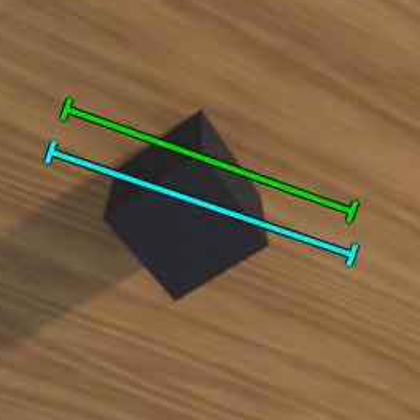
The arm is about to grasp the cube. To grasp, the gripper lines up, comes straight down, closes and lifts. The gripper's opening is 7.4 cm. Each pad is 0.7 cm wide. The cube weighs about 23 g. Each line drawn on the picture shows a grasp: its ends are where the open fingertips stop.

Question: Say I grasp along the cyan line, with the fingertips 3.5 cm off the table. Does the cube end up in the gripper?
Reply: No
